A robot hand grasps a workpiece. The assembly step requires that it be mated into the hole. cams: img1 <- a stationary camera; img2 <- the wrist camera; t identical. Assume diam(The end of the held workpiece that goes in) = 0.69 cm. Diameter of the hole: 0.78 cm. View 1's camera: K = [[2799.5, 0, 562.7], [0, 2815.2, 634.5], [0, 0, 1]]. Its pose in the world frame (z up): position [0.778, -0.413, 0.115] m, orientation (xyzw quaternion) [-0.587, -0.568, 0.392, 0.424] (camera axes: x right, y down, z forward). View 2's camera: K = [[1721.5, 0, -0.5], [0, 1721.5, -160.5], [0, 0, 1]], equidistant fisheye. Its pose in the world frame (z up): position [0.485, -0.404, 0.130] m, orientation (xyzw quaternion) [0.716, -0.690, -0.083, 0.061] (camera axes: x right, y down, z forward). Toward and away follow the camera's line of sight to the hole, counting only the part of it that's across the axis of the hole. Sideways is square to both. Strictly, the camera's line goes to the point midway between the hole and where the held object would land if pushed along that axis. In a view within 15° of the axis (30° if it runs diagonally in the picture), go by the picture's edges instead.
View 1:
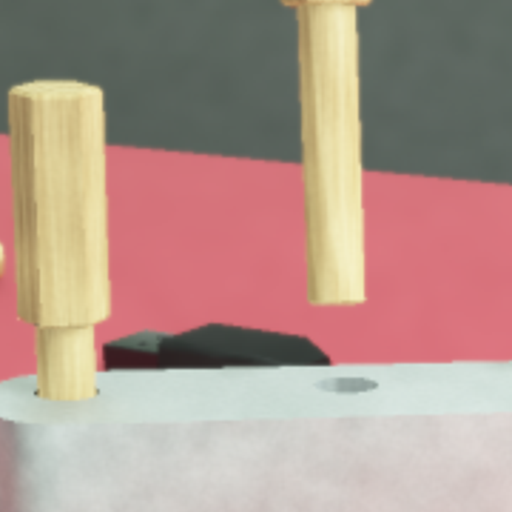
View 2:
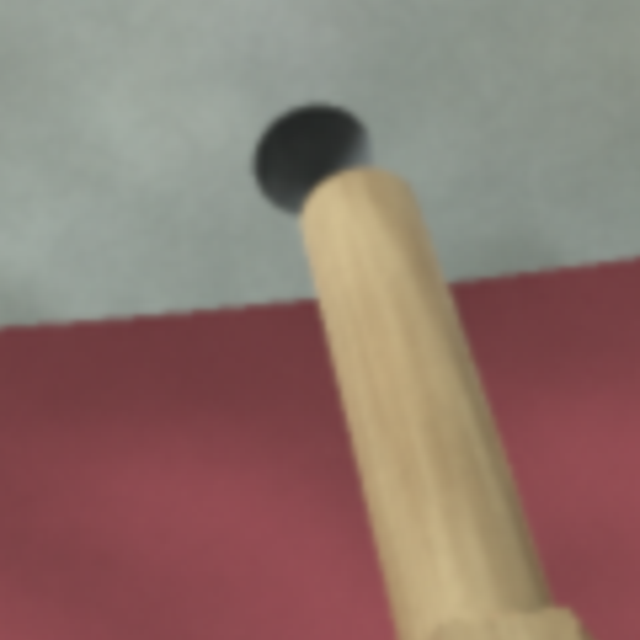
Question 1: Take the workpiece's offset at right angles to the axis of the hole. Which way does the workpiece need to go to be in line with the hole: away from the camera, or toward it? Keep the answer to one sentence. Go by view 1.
It needs to go away from the camera.
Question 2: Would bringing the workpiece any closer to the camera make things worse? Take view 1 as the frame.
Yes
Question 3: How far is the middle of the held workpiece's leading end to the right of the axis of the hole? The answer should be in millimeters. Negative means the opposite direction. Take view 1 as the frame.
-1
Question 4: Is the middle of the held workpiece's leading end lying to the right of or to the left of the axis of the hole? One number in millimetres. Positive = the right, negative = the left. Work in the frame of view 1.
-1
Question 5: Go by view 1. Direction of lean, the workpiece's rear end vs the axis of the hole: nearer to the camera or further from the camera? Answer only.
Further
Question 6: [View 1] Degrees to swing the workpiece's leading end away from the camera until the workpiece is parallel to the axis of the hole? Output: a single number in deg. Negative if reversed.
11
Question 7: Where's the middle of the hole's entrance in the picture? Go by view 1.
(346, 384)
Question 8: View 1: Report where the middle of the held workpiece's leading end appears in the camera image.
(336, 303)
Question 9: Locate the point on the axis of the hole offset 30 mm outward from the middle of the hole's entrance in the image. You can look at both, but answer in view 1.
(345, 138)
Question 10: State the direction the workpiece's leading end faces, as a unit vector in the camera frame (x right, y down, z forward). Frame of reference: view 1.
[0.02, 0.99, 0.15]
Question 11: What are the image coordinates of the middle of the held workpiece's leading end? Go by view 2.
(358, 213)
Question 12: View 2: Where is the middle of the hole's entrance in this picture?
(314, 161)
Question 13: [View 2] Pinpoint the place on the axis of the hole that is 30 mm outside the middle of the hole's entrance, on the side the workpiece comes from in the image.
(398, 397)
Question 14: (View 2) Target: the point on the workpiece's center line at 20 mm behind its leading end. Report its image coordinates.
(426, 445)
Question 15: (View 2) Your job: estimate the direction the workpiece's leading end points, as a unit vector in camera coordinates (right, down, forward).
[0.01, -0.38, 0.92]
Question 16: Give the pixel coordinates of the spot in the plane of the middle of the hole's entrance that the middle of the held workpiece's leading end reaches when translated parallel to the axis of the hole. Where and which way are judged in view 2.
(332, 147)
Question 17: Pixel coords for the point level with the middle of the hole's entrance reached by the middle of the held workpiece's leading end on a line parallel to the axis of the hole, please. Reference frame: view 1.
(337, 386)
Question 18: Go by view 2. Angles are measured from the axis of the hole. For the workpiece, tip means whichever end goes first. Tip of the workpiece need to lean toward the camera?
No
